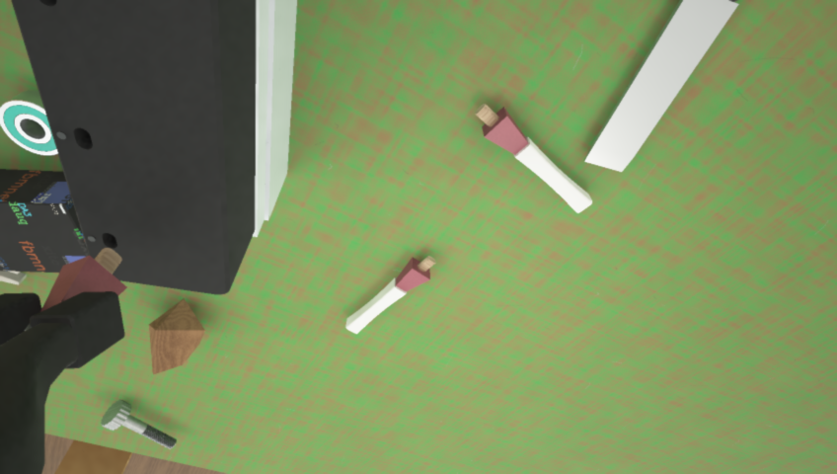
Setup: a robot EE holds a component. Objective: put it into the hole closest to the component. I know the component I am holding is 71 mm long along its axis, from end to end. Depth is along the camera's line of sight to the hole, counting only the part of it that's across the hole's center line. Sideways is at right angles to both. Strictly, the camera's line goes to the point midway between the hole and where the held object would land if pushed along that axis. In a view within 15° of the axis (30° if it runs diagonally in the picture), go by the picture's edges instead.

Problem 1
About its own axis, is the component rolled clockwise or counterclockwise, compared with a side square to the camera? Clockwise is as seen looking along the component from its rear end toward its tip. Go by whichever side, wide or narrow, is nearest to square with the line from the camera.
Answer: clockwise
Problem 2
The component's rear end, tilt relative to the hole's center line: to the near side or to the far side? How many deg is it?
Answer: 0 deg
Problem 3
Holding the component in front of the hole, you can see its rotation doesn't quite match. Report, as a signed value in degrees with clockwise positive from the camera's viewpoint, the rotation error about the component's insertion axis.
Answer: -36 degrees
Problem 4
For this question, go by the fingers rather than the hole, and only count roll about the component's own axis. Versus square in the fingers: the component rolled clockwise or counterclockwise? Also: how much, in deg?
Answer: counterclockwise, 22 deg
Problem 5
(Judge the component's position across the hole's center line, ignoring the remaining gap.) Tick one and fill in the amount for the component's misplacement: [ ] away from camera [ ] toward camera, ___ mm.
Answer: Toward camera, 4.1 mm
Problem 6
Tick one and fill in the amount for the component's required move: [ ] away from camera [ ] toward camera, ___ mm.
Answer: Away from camera, 4.1 mm
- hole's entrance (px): (109, 240)
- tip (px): (112, 254)
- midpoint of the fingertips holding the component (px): (64, 315)
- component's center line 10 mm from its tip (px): (92, 280)
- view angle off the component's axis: 52 deg
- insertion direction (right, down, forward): [-0.01, -0.64, 0.77]
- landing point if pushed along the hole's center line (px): (124, 238)
